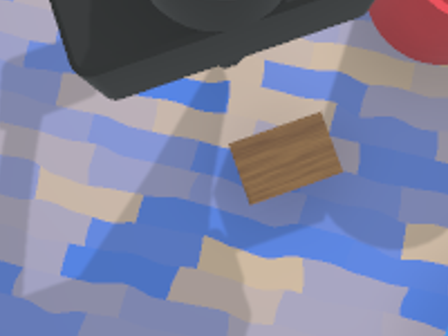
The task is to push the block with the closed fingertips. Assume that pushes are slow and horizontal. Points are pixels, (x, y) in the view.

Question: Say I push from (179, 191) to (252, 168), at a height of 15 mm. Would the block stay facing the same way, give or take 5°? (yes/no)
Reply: yes
